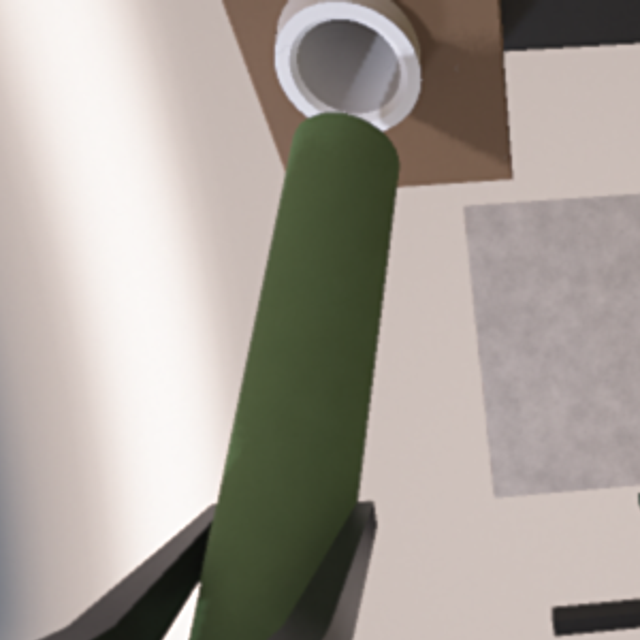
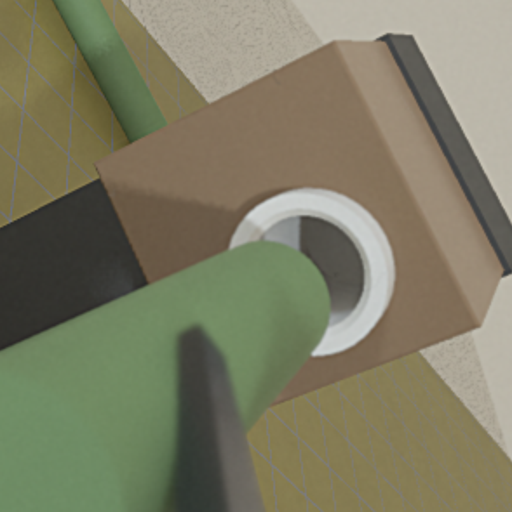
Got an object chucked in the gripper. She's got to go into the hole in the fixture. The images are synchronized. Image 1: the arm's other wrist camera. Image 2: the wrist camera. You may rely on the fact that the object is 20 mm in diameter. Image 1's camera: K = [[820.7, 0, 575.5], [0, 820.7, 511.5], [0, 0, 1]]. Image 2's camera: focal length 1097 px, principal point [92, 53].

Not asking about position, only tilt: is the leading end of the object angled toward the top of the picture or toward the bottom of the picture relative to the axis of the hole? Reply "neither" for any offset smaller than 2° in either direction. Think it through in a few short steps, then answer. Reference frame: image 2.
Leading end at [265, 304]
50 mm back along its center line: [180, 369]
If it were straight, that would be at [148, 397]
The difference has a component of 31.2 px toward the top of the picture
At about 8.69 px/mm, that's 31.2 / 8.69 = 3.6 mm
Its back end leans asin(3.6 / 50) = 4° that way, so its leading end points toward the bottom of the picture
So: down
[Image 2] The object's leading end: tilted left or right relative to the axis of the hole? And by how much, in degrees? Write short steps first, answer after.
Leading end at [265, 304]
50 mm back along its center line: [180, 369]
If it were straight, that would be at [148, 397]
The difference has a component of 31.4 px right
At about 8.26 px/mm, that's 31.4 / 8.26 = 3.8 mm
Its back end leans asin(3.8 / 50) = 4° that way, so its leading end points left
So: 4° left
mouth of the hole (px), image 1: [349, 73]
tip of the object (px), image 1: [346, 157]
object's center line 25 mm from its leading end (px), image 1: [330, 257]
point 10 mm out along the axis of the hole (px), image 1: [348, 104]
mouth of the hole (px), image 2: [304, 274]
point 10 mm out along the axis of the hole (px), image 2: [290, 285]
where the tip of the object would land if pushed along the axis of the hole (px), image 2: [304, 274]
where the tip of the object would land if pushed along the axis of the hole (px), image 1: [349, 73]
